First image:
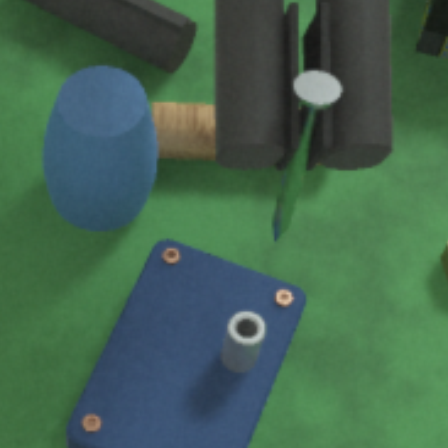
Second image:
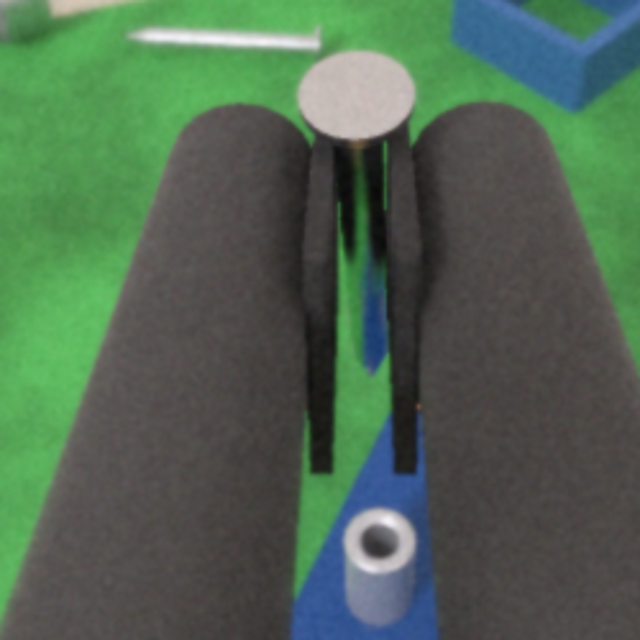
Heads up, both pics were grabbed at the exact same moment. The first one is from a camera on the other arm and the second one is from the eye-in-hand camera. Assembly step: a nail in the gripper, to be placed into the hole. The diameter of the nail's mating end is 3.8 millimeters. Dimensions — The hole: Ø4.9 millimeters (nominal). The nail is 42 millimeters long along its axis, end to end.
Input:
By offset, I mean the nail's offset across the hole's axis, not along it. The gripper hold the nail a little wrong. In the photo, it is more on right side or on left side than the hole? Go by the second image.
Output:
Left side
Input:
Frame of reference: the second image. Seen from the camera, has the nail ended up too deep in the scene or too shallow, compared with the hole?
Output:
Too shallow
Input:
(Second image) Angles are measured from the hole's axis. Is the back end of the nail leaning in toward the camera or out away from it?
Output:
toward
